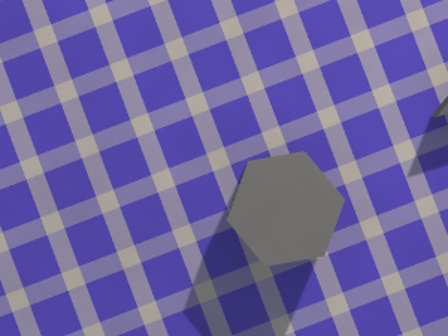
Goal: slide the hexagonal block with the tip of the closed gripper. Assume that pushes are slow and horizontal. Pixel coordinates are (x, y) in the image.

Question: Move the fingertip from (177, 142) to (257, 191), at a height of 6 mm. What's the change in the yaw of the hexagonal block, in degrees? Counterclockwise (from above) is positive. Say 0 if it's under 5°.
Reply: 0
